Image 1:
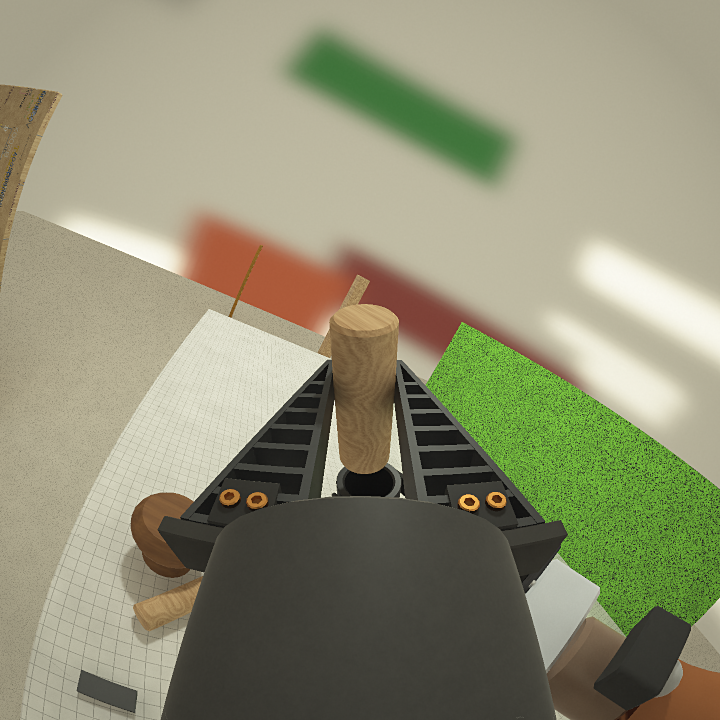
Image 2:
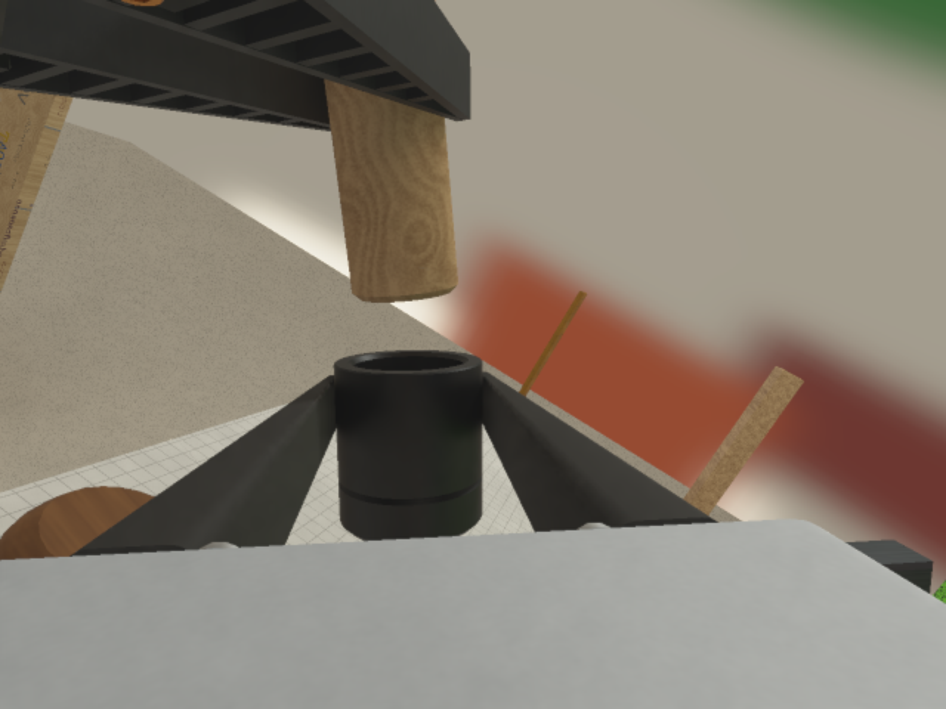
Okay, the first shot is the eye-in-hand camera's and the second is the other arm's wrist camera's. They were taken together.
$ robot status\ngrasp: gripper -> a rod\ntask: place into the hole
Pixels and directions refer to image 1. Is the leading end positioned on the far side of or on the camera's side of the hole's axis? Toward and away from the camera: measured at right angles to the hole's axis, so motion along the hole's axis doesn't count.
far side
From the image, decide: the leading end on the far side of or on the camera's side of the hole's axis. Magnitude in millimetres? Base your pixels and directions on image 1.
far side, 3.4 mm
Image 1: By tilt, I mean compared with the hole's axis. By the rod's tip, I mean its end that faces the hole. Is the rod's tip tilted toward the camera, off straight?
No.
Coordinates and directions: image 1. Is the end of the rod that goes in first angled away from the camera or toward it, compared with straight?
away
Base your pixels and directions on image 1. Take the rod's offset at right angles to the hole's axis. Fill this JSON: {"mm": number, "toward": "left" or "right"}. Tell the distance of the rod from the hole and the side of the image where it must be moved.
{"mm": 3.1, "toward": "right"}
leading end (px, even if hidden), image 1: (364, 456)
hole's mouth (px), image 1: (368, 480)
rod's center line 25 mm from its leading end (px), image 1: (364, 427)
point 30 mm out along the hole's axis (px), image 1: (369, 445)
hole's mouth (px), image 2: (409, 360)
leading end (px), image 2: (406, 294)
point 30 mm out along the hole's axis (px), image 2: (406, 251)
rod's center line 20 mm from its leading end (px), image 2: (398, 221)
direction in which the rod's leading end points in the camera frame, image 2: [0.08, 0.96, 0.26]
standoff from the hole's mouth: 18.1 mm
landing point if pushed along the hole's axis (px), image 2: (407, 357)
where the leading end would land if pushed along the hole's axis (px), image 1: (364, 476)
